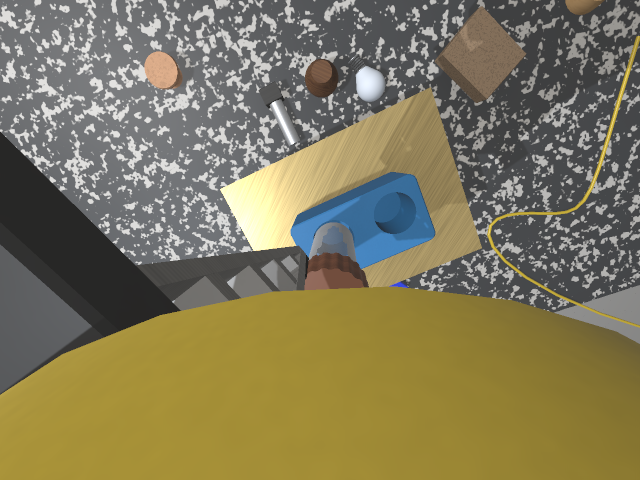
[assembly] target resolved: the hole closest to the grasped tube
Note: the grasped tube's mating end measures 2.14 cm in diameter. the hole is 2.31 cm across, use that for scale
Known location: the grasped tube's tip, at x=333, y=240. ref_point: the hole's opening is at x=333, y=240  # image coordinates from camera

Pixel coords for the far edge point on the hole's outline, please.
x=337, y=259
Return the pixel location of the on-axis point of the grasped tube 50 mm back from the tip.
x=331, y=279
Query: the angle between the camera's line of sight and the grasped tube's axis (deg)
17°
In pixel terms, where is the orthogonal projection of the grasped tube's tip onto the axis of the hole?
x=334, y=241
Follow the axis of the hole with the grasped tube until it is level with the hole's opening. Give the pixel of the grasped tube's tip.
x=333, y=239
